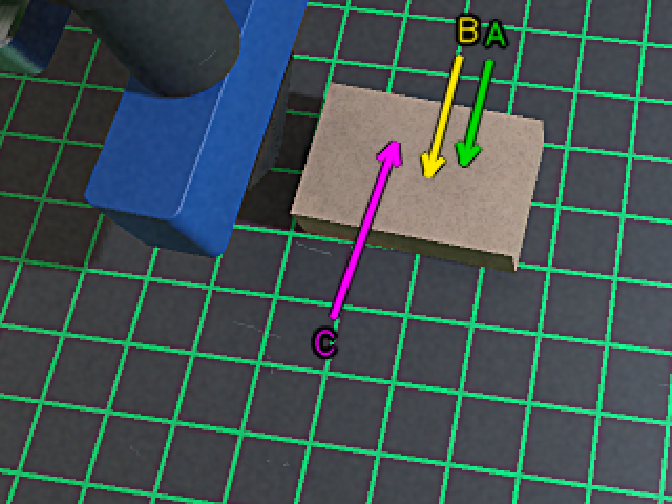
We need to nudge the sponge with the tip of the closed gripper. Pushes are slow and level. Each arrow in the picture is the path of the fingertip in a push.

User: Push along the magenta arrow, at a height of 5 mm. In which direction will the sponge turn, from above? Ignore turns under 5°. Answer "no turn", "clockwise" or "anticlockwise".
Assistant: clockwise
